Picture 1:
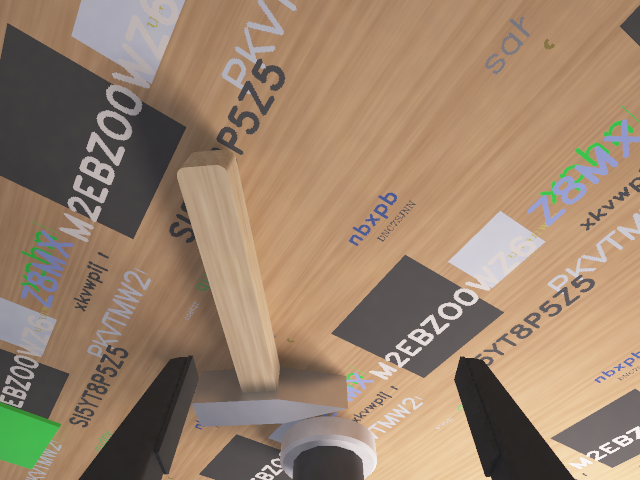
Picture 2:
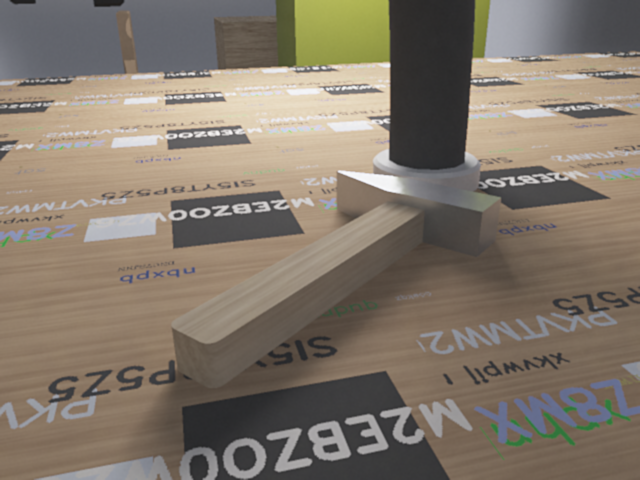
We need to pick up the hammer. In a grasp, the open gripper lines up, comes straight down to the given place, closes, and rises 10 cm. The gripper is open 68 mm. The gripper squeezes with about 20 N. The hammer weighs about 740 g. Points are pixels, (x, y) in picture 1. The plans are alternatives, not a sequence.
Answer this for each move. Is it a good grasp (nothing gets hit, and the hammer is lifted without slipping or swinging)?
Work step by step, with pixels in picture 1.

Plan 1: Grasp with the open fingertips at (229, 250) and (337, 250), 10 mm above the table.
Way in: a finger hits the hammer at (225, 267).
Answer: No

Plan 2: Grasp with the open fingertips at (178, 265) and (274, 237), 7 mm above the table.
Way in: clear.
The fingers overlap it by 15 mm from their tips.
Width at the pads: 29 mm
Once gripped, the pads press on it about 10° from head-on.
Weight: about 740 g
Center of mass: (257, 387), 127 mm horizontally from the middle of where it's gripped
That's more twist than the pads can resist.
Answer: No

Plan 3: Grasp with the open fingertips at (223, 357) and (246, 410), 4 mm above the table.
Way in: clear.
The fingers overlap it by 27 mm from their tips.
Width at the pads: 30 mm
Once gripped, the pads press on it head-on.
Weight: about 740 g
Center of mass: (257, 387), 24 mm horizontally from the middle of where it's gripped
The pads can hold that.
Answer: Yes
